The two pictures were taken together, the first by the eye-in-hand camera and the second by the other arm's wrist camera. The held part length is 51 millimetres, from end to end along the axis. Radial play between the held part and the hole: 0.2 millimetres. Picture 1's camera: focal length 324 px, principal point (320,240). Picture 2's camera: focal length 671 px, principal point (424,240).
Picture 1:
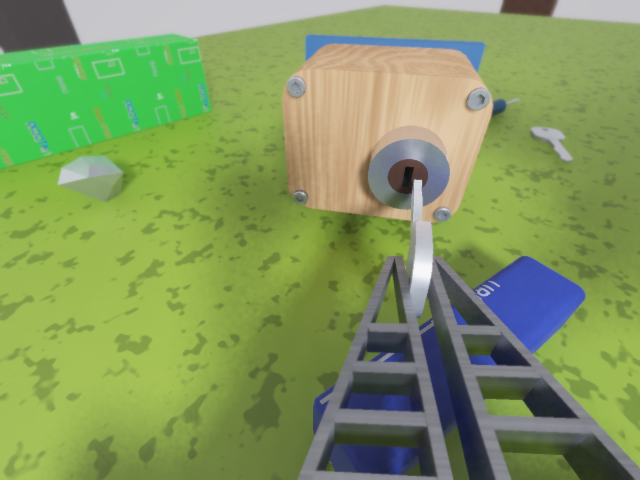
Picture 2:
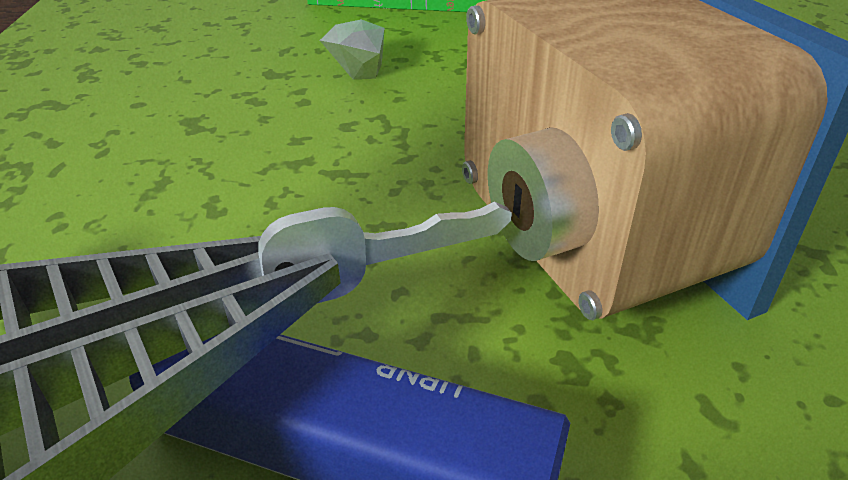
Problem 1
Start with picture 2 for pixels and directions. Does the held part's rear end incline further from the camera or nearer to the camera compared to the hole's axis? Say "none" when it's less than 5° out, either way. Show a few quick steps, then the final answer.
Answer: Tip at (508,213)
50 mm back along its center line: (269,268)
If it were straight, that would be at (273,283)
The difference has a component of 0.2 px nearer to the camera
At about 0.47 px/mm, that's 0.2 / 0.47 = 0.4 mm
Its rear end leans asin(0.4 / 50) = 0° that way
Answer: none
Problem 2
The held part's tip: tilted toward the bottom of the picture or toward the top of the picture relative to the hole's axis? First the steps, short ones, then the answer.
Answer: Tip at (508,213)
50 mm back along its center line: (269,268)
If it were straight, that would be at (273,283)
The difference has a component of 15.2 px toward the top of the picture
At about 5.39 px/mm, that's 15.2 / 5.39 = 2.8 mm
Its rear end leans asin(2.8 / 50) = 3° that way, so its tip points toward the bottom of the picture
Answer: down
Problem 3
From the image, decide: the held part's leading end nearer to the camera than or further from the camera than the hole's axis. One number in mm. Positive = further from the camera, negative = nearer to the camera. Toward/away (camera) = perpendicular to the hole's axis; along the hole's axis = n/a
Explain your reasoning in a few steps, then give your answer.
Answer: Picture 2: tip at (508,213), hole at (517,200)
Picture 1: tip at (416,184), hole at (407,177)
Let g be the gap along the axis, d the offset away from picture 2's camera, and s the offset downward in picture 2
s ≈ 2.1 mm
In picture 2 it looks 2.5 mm out along the axis: 0.89 g + 0.45 d = 2.5
In picture 1 it looks 2.9 mm across the axis (right is positive): -0.86 d + 0.52 s = 2.9
Solving: g = 3.9 mm, d = -2.1 mm
Answer: -2.1
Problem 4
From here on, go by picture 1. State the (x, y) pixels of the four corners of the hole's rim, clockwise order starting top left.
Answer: (405,166), (414,167), (409,187), (401,186)
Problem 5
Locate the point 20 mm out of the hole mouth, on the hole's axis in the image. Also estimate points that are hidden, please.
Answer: (407,210)
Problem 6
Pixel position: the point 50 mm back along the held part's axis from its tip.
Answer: (416,295)
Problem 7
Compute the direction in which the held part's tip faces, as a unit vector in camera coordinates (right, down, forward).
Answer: [0.23, -0.60, 0.77]
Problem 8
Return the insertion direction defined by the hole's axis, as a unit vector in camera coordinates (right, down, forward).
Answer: [0.20, -0.64, 0.74]
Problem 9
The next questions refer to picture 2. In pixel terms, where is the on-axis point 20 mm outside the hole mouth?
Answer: (432,225)
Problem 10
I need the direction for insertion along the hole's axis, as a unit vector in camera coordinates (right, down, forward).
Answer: [0.91, -0.27, 0.31]
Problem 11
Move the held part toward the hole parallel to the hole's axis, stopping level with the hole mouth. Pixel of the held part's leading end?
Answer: (524,209)
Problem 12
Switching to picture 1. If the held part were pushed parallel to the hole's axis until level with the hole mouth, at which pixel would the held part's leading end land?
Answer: (416,178)
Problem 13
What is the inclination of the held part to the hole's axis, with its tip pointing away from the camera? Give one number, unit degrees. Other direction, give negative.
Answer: 3
